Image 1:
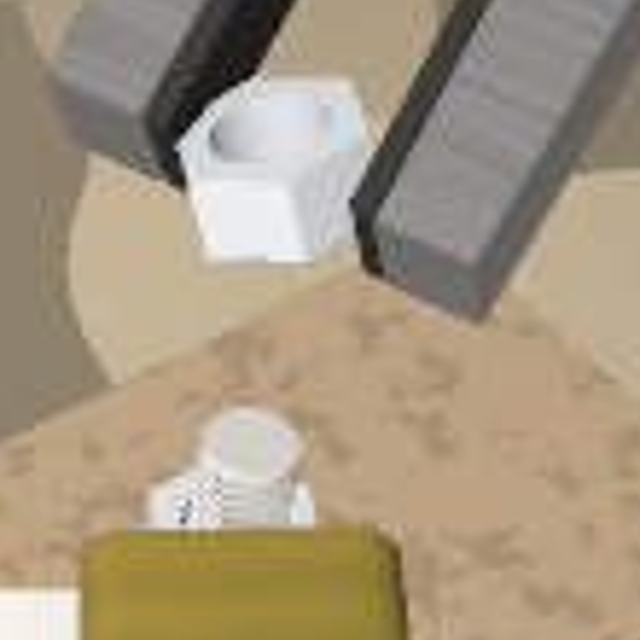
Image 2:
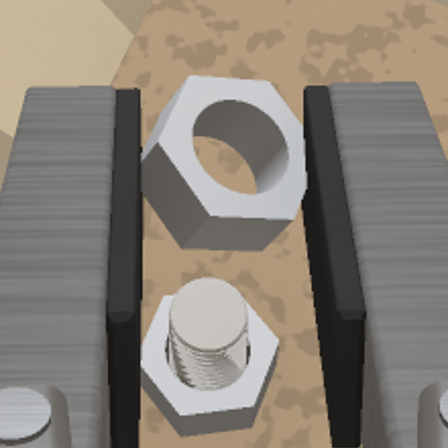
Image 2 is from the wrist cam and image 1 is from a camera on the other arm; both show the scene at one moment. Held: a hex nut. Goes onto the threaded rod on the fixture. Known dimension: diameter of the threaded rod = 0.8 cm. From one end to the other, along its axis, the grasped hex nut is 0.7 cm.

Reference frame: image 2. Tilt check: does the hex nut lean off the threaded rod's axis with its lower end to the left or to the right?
Left
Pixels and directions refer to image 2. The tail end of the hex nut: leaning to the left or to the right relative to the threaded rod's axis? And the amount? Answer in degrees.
21.5° right
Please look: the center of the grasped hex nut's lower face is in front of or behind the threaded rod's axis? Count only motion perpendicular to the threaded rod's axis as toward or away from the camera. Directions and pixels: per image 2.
Behind
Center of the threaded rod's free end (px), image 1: (252, 441)
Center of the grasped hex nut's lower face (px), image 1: (289, 209)
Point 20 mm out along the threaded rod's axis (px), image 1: (288, 251)
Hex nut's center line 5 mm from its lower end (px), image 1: (275, 150)
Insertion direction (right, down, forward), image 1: [-0.06, 0.71, 0.70]
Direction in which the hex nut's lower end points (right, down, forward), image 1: [0.26, 0.81, 0.53]
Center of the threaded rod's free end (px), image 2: (208, 313)
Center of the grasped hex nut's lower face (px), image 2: (209, 182)
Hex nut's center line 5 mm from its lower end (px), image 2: (232, 155)
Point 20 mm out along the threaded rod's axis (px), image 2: (210, 224)
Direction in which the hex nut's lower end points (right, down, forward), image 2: [-0.35, 0.54, 0.76]
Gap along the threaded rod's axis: 25.2 mm
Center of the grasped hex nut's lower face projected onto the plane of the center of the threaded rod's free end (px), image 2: (207, 299)
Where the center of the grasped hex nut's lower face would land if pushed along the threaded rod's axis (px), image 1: (243, 454)
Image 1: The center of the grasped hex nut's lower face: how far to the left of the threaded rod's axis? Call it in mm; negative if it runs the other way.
0.5
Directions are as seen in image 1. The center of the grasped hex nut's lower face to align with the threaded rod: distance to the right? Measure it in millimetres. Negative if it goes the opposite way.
0.5
